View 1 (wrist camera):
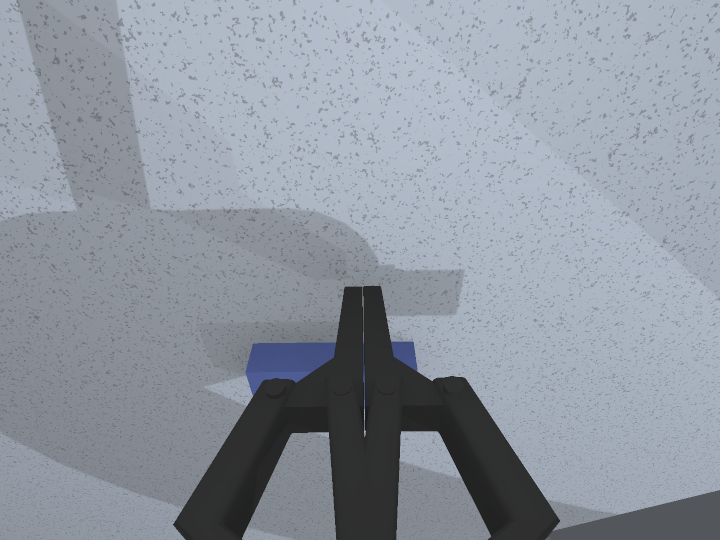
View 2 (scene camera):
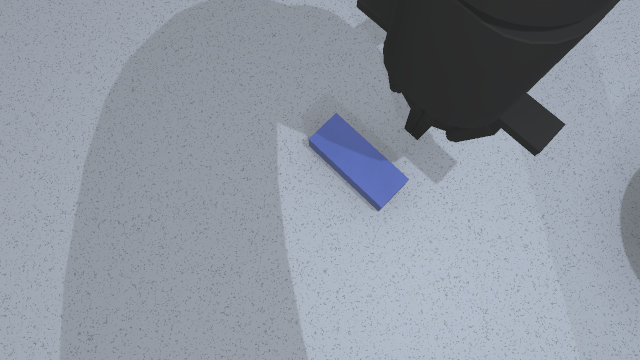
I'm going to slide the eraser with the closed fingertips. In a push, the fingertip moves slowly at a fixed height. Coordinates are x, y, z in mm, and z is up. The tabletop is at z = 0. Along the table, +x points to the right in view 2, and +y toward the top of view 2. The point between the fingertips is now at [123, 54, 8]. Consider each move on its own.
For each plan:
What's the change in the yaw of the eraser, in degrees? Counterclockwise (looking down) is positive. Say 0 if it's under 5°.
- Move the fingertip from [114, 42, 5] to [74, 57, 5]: 12
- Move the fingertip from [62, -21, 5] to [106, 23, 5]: 36
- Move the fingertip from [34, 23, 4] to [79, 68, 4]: -48
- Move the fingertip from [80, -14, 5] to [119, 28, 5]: 48
